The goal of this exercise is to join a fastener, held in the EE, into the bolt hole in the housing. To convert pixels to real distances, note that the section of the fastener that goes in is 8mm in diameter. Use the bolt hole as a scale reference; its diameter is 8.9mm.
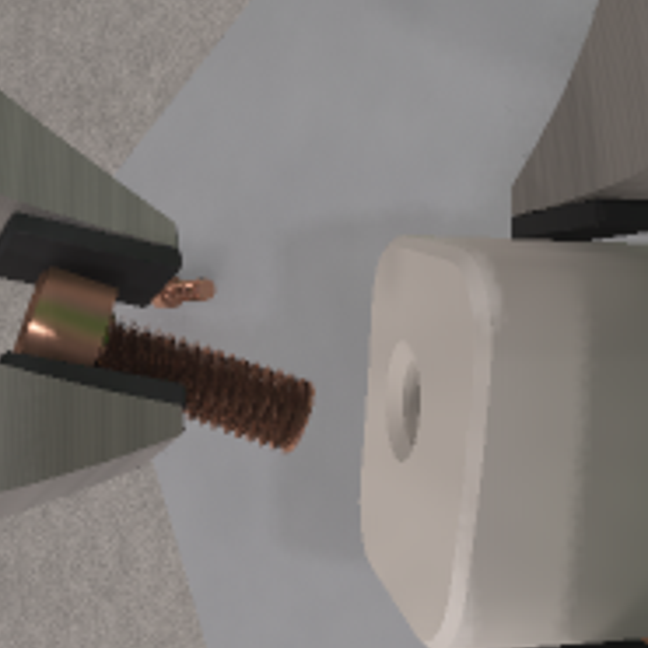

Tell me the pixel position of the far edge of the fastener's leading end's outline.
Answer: (291, 417)

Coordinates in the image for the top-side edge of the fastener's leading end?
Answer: (311, 381)

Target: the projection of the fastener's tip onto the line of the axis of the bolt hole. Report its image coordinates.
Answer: (308, 401)

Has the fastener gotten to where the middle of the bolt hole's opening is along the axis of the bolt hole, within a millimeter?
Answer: No

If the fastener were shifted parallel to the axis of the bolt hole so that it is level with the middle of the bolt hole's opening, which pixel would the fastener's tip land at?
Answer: (390, 418)

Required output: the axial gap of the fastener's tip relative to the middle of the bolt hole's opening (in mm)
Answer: 9.5

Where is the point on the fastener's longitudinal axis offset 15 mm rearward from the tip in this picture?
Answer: (160, 370)

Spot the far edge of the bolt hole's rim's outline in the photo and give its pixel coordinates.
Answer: (389, 401)

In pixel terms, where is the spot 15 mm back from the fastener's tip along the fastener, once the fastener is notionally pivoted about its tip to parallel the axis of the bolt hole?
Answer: (151, 417)

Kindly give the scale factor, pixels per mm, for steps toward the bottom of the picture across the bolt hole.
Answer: 10.3

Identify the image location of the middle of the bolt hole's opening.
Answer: (401, 401)

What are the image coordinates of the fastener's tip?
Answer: (300, 418)

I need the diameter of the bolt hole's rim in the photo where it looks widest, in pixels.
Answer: 90

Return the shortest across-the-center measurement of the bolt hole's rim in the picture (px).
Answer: 26

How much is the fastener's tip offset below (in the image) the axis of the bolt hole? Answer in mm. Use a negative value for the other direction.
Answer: 1.7

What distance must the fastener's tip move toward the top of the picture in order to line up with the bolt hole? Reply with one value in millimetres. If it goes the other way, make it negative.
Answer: 1.7

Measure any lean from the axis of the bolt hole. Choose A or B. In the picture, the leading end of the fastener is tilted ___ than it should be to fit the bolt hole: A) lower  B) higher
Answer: A

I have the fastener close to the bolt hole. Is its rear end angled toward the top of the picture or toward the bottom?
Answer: Top

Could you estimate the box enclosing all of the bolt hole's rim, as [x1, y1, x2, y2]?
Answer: [389, 356, 415, 446]
